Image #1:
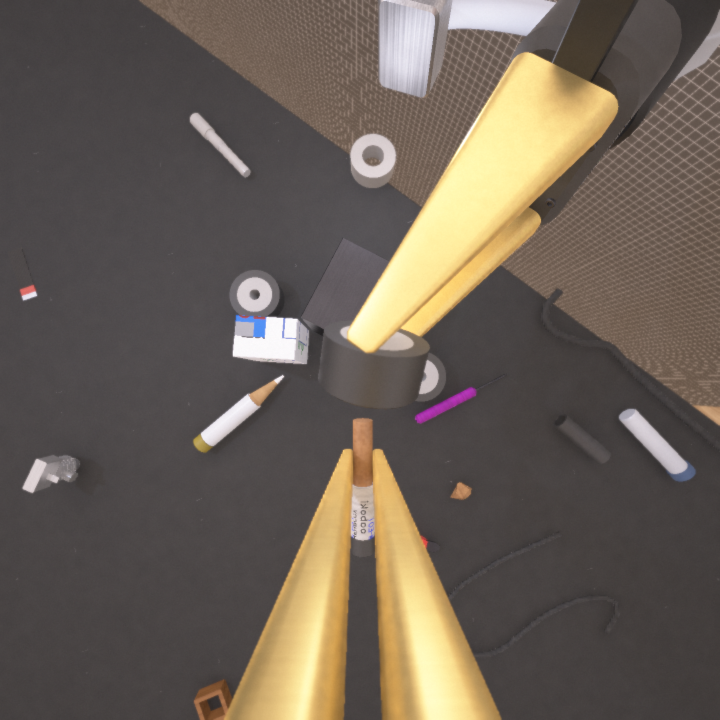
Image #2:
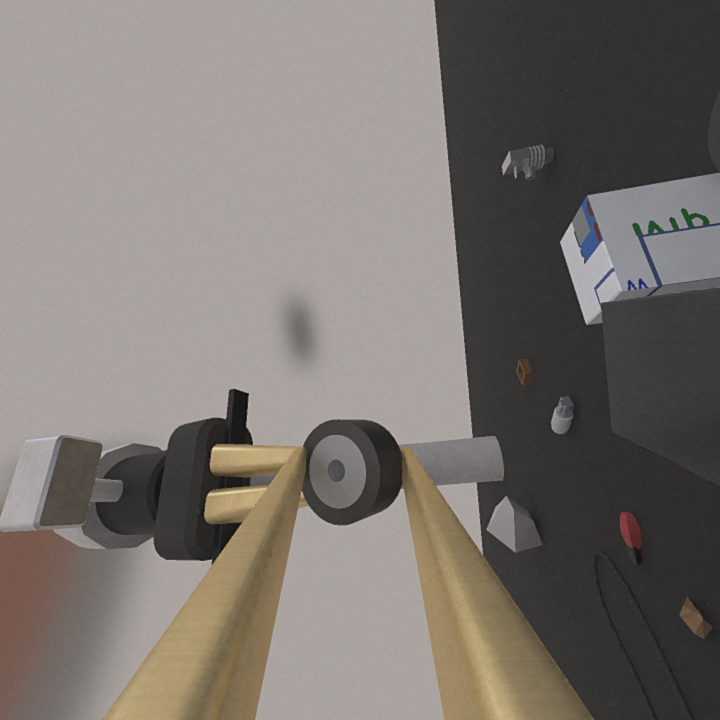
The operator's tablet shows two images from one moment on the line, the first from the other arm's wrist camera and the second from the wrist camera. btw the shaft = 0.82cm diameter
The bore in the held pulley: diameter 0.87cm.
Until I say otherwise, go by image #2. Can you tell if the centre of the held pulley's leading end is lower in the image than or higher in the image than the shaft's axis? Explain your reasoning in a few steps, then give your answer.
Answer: Leading end at [363, 465], shaft at [384, 463]
Gap along the axis ≈ 15.8 mm
Pushed straight on, it lands at [372, 468]
Its miss has a component of 5.5 px down in the image
Scale that way ≈ 2.14 px/mm
Offset = 5.5 / 2.14 = 2.6 mm
Final answer: lower
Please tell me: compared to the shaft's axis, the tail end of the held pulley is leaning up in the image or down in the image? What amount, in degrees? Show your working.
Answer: Leading end at [363, 465]
20 mm back along its center line: [336, 470]
If it were straight, that would be at [350, 461]
The difference has a component of 9.0 px down in the image
At about 2.61 px/mm, that's 9.0 / 2.61 = 3.4 mm
Its tail end leans asin(3.4 / 20) = 10° that way, so its leading end points up in the image
Final answer: down, 10°
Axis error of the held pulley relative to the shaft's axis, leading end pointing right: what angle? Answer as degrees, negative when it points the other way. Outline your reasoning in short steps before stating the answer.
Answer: Leading end at [363, 465]
20 mm back along its center line: [336, 470]
If it were straight, that would be at [350, 461]
The difference has a component of 14.8 px left
At about 2.39 px/mm, that's 14.8 / 2.39 = 6.2 mm
Its tail end leans asin(6.2 / 20) = 18° that way, so its leading end points right
Final answer: 18
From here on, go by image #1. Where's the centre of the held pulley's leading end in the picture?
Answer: [368, 384]
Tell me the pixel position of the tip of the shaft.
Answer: [362, 420]
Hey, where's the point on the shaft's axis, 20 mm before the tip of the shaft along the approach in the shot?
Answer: [362, 372]
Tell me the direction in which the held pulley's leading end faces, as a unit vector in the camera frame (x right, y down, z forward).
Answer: [-0.16, 0.92, 0.36]
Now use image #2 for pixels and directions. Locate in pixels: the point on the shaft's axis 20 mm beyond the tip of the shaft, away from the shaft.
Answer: [374, 458]
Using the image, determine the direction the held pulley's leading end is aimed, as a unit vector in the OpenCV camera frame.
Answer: [0.55, 0.15, 0.83]
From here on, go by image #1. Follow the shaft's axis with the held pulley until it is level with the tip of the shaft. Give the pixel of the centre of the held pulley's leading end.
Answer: [368, 423]
